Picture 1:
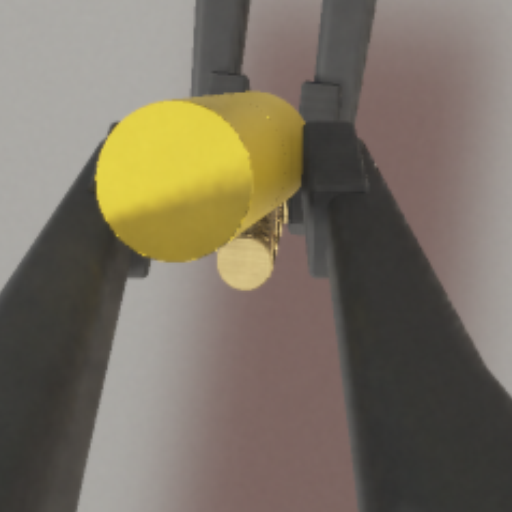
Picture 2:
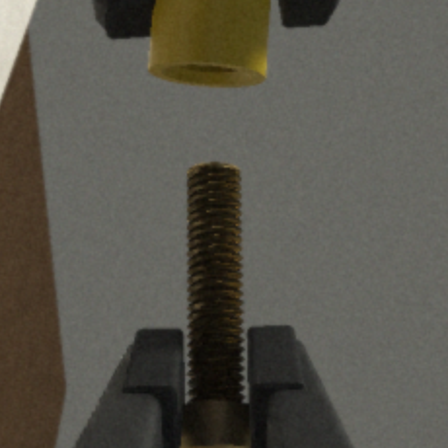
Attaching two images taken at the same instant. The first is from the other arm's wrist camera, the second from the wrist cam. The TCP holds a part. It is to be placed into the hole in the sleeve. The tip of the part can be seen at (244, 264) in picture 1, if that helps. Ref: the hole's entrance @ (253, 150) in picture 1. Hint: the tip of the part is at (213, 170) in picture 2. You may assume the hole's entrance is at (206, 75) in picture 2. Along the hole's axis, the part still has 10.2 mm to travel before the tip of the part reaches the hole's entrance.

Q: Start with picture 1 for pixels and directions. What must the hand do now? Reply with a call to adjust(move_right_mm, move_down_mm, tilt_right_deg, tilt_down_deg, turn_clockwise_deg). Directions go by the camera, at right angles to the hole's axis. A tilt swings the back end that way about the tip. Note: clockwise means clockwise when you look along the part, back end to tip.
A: adjust(3.0, -16.1, 4, 12, 0)
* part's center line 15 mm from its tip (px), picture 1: (254, 228)
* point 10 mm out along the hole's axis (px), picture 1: (265, 145)
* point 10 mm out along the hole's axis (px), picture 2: (201, 151)
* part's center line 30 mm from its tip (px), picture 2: (216, 382)
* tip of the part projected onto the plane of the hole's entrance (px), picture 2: (219, 100)
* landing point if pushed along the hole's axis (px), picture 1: (231, 275)

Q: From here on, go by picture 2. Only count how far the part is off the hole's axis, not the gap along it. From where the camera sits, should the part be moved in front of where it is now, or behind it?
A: in front
